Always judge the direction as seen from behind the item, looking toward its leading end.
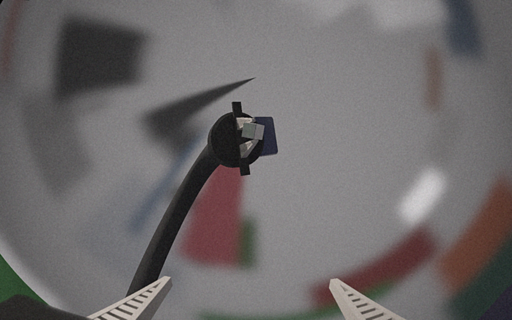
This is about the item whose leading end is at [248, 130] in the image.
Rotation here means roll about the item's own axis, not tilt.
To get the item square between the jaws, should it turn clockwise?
yes
